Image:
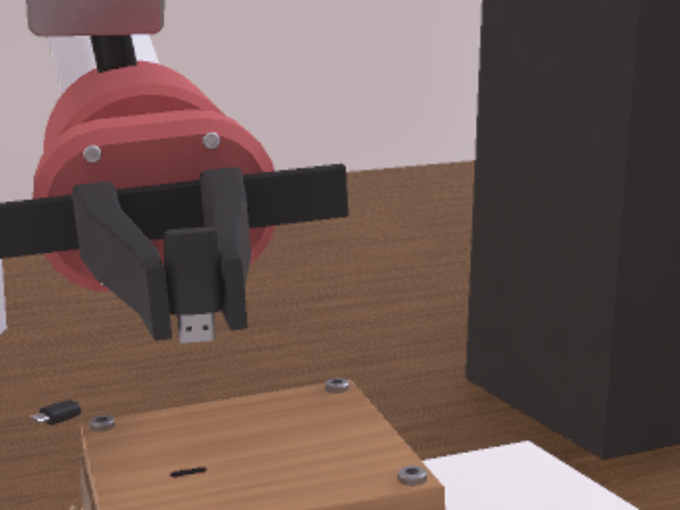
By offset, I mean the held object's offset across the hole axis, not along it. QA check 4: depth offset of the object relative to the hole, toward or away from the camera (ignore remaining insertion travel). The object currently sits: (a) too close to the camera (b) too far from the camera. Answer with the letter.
a
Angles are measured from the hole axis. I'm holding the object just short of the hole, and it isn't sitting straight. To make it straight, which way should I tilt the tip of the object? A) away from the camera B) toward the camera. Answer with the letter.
A
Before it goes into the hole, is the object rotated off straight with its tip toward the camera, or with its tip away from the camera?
It's rotated with its tip toward the camera.
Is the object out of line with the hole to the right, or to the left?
right
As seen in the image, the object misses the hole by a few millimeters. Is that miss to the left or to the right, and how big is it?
To the right, 5.2 mm
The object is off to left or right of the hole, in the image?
Right
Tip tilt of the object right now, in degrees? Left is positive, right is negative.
+2°
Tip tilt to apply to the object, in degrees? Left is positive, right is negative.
-2°
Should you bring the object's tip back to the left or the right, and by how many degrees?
The right, 2°
